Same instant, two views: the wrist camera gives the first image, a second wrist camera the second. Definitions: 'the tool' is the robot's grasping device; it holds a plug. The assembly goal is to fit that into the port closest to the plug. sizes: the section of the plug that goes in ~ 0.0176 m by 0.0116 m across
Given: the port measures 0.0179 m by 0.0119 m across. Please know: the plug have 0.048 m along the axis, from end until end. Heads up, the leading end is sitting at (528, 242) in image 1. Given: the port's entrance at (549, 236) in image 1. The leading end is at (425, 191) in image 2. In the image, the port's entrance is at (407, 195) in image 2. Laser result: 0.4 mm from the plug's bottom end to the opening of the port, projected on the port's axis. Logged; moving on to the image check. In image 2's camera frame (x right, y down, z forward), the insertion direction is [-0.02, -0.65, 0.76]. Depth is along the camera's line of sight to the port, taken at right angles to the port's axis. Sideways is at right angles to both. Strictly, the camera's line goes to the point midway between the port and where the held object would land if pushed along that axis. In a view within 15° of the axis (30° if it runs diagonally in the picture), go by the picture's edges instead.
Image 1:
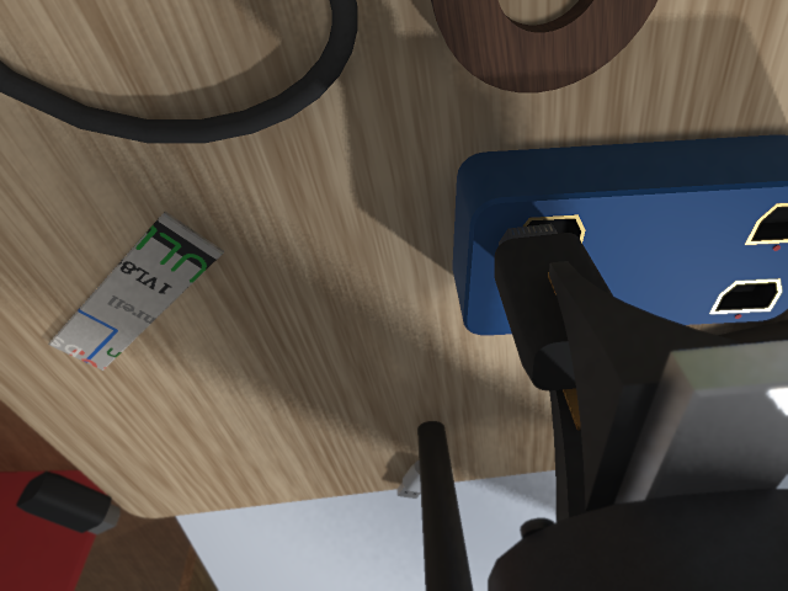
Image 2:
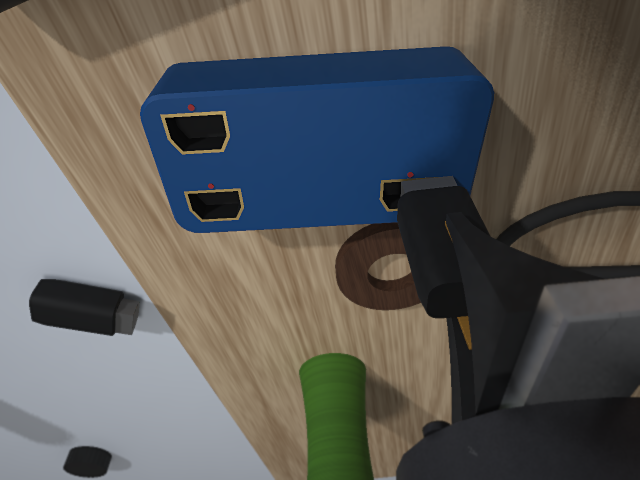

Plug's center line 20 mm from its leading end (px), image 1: (547, 284)
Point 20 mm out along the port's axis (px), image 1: (570, 280)
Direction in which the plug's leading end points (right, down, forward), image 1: [-0.02, -0.62, 0.78]
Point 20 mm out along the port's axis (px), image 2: (420, 230)
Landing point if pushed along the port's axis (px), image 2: (425, 190)
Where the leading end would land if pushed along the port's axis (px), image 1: (528, 241)
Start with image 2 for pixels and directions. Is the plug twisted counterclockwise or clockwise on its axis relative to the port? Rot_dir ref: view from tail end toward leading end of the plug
Counterclockwise
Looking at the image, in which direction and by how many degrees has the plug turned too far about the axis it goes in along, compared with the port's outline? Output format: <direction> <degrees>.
counterclockwise 4
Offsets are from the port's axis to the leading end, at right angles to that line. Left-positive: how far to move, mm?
6 mm
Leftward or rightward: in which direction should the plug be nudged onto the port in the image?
Leftward
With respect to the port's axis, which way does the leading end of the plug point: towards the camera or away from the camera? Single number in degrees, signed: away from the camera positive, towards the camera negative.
-2
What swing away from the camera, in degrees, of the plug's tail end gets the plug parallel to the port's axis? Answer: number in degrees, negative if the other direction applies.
-2
